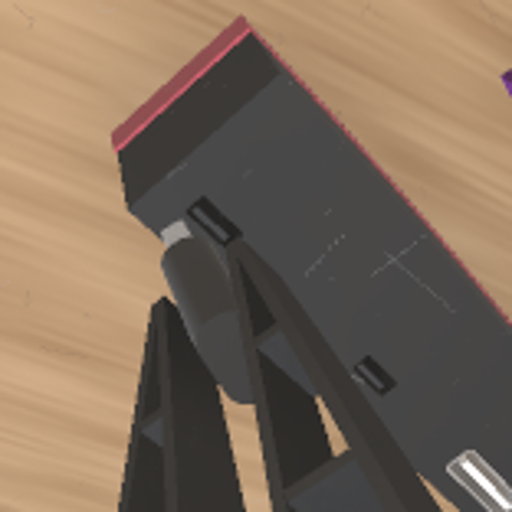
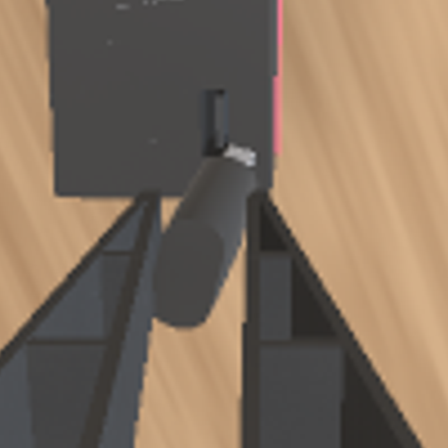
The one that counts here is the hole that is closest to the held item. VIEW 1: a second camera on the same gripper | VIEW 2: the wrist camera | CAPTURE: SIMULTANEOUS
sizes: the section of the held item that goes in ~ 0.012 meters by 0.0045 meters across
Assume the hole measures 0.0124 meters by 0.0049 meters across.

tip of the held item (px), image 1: [186, 250]
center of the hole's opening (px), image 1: [214, 223]
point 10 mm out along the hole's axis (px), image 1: [223, 248]
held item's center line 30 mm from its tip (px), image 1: [226, 331]
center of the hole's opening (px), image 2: [214, 124]
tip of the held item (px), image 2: [234, 181]
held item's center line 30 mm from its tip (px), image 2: [197, 252]
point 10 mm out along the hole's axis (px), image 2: [209, 141]
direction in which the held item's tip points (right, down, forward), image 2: [0.16, -0.30, 0.94]
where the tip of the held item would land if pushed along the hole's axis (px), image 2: [239, 157]
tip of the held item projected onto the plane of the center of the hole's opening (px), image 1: [177, 218]
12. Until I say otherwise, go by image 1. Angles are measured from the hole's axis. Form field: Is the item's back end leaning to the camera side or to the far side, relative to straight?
The back end leans 3° to the camera side.
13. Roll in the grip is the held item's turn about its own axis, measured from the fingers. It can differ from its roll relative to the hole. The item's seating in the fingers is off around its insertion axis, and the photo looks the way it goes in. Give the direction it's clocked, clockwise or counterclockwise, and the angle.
clockwise, 14°
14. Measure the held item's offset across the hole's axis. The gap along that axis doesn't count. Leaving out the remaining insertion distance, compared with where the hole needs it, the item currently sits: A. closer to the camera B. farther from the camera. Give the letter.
A
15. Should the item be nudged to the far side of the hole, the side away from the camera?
Yes
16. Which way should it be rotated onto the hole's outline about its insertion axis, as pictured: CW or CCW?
CCW
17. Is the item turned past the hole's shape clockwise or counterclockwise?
clockwise
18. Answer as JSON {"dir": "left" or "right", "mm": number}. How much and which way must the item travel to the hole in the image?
{"dir": "right", "mm": 7}
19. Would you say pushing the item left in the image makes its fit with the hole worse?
Yes
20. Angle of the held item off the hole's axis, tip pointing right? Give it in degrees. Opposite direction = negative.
-5
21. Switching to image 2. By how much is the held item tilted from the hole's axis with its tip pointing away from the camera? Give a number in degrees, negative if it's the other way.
-2
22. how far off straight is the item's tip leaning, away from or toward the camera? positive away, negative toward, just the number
-2°
